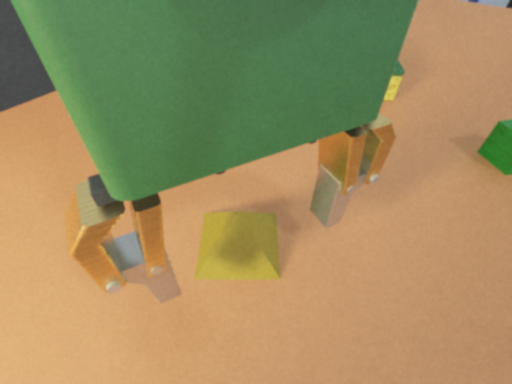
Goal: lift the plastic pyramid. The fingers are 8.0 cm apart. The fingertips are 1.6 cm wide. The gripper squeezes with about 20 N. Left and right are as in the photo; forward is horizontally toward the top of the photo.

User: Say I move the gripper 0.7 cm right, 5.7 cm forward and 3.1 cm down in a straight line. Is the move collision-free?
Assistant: No
